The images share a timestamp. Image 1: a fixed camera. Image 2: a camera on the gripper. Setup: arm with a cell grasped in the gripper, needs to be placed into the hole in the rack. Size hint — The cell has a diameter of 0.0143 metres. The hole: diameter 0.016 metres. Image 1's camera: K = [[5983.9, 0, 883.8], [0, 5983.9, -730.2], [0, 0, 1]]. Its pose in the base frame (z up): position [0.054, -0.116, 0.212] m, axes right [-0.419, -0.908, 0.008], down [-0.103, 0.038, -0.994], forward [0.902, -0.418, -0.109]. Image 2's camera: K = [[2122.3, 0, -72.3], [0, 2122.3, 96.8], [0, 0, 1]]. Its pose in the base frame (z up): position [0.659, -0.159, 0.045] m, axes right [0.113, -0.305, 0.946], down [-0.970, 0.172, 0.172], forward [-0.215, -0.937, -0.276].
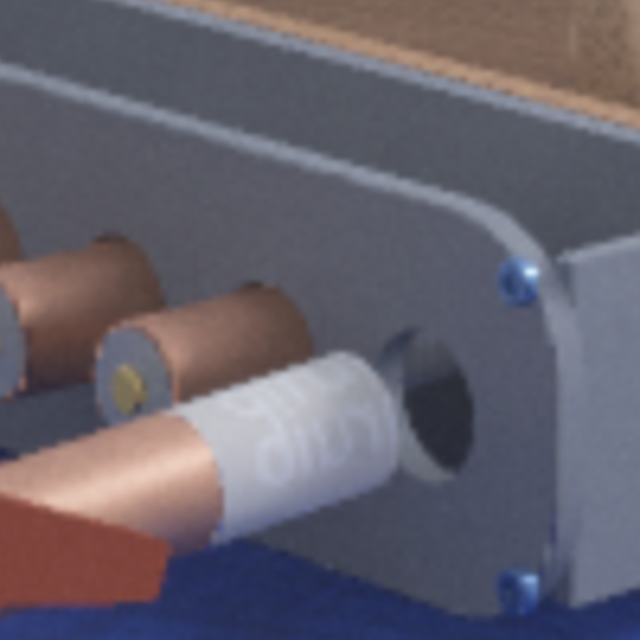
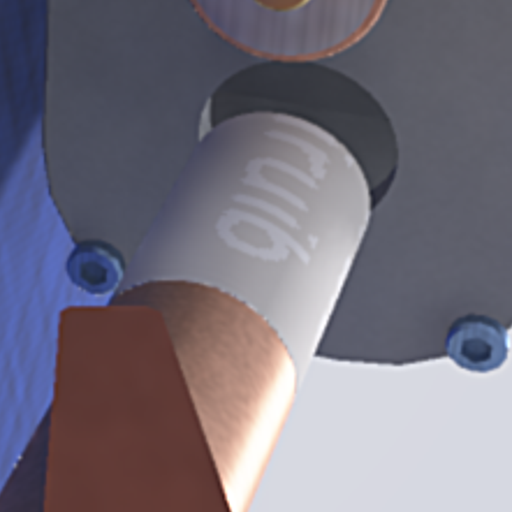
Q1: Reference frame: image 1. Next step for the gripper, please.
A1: Swing the cell's rear end 3.1 deg up in the image, pivoting on its leading end. Shift the cell 1 mm towards the camera. Then guide it straight in.
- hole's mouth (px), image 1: (423, 405)
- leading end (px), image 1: (357, 420)
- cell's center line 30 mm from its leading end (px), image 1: (124, 499)
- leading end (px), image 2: (278, 191)
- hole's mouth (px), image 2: (297, 147)
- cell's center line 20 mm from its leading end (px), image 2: (205, 339)
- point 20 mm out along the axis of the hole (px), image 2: (246, 289)
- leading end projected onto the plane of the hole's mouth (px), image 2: (297, 136)
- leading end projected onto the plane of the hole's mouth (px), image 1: (417, 403)
